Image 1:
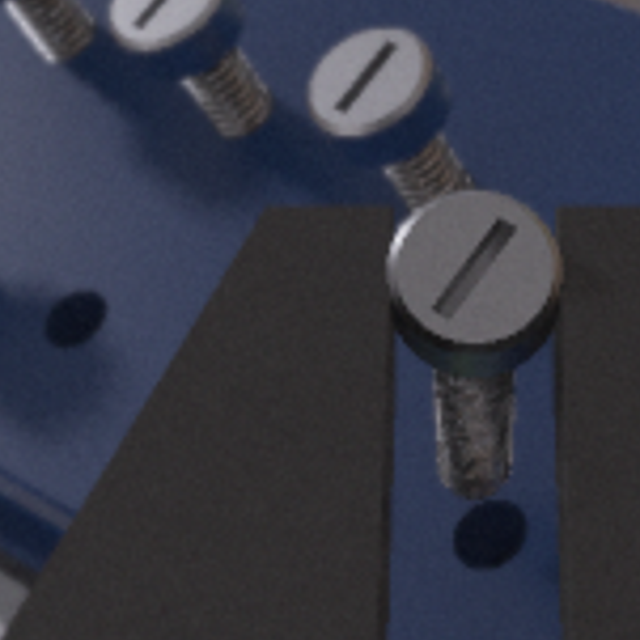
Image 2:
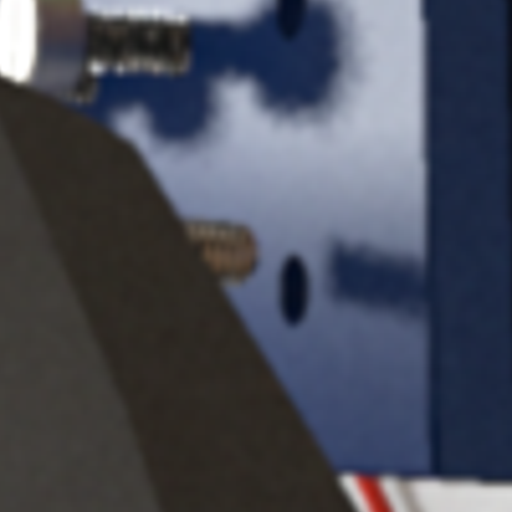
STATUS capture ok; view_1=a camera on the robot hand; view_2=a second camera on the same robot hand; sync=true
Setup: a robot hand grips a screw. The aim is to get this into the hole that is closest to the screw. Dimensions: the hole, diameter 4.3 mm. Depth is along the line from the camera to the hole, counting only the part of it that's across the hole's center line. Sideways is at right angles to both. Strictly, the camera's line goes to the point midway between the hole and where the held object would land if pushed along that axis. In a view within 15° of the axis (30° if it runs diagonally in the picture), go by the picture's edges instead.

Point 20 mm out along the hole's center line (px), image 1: (345, 333)
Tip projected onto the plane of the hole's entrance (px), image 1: (495, 495)
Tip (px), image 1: (474, 465)
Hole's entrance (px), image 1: (490, 534)
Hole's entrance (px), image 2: (293, 290)
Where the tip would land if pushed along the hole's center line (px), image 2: (284, 256)
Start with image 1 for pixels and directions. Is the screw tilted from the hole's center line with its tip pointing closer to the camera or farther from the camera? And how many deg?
Farther, 24°
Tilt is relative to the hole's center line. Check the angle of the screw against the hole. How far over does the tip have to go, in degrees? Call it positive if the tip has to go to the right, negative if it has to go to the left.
+9°
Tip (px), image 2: (235, 254)
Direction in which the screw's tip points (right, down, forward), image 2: [0.73, 0.10, 0.68]
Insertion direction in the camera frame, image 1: [0.35, 0.60, 0.72]
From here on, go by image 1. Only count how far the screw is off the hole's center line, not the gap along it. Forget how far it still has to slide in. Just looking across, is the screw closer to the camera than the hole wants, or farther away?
farther away
